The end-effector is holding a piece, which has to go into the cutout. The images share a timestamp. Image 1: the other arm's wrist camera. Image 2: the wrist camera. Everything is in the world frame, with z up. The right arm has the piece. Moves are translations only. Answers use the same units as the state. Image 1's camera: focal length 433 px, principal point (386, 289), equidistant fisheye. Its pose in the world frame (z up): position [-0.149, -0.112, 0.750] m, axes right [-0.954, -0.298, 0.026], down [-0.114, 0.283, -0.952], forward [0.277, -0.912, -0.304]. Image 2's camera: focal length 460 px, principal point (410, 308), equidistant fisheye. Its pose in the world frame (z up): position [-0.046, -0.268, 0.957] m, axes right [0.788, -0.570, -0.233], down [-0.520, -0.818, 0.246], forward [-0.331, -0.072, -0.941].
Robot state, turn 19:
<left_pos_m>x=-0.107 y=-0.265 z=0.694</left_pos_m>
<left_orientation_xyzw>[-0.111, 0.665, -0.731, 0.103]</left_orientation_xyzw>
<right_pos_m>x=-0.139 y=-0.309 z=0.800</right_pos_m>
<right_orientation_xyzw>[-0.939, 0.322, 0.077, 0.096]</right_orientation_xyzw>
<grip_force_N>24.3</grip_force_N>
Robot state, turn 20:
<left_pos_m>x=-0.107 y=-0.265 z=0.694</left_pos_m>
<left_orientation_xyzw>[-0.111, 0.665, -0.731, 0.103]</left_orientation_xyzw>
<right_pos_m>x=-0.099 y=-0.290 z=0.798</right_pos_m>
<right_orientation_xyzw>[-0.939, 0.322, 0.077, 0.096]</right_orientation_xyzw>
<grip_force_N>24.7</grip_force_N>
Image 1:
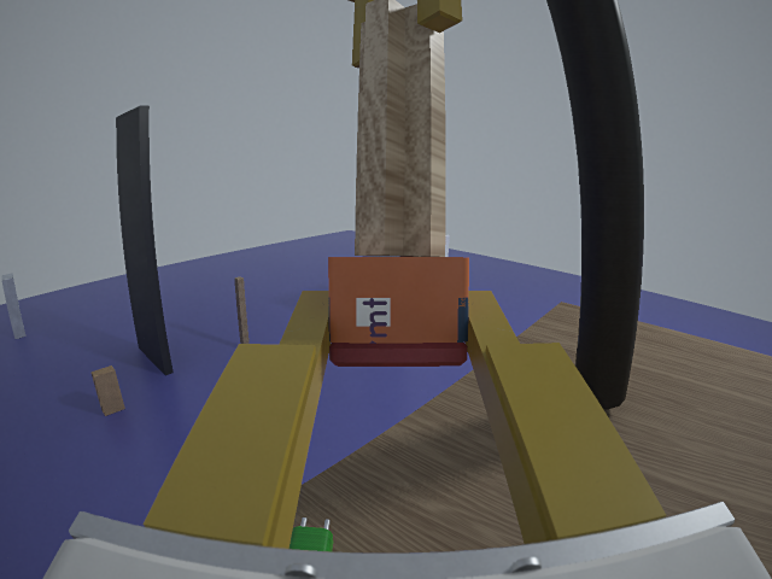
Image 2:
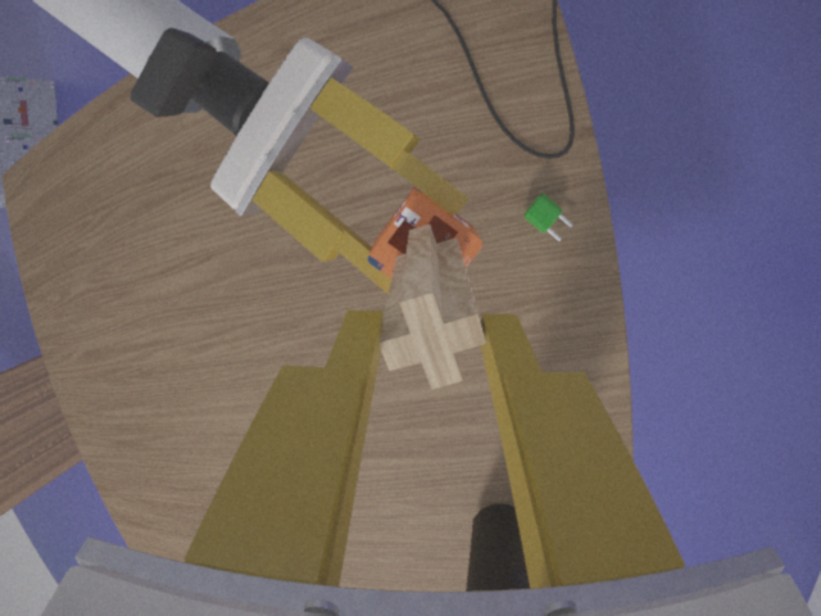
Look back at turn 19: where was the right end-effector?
x=-0.139 y=-0.309 z=0.800
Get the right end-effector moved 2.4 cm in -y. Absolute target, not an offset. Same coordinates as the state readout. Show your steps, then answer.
Now at x=-0.099 y=-0.290 z=0.798
Move by x=0.000 y=-0.024 z=0.000
x: -0.099 + 0.000 = -0.099
y: -0.290 - 0.024 = -0.314
z: 0.798 + 0.000 = 0.798
Answer: x=-0.099 y=-0.314 z=0.798
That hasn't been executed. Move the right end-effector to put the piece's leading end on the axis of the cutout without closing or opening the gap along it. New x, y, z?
x=-0.099 y=-0.286 z=0.799
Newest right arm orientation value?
[-0.939, 0.322, 0.077, 0.096]
